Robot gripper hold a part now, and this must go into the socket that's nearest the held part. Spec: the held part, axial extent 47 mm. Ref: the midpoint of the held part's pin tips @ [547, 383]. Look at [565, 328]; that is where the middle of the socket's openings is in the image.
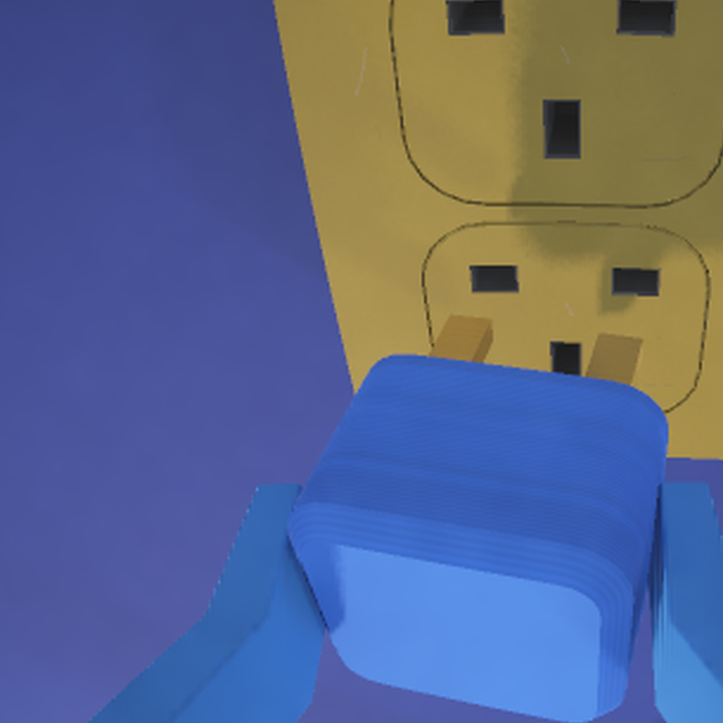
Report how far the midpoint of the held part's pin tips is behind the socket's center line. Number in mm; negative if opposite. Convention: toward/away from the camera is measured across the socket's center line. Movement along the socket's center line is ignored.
0.4

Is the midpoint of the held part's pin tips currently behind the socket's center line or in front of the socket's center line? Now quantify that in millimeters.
behind, 0.4 mm

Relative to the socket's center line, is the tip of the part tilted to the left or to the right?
right

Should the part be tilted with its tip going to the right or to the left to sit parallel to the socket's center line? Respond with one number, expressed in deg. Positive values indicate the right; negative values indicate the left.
-9

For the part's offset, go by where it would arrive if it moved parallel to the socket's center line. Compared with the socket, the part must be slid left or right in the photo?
Right

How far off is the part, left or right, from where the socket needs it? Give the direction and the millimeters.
1.9 mm left

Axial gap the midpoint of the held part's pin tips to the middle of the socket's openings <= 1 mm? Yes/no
no
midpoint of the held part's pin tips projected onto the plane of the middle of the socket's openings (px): [553, 328]
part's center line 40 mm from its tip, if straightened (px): [522, 602]
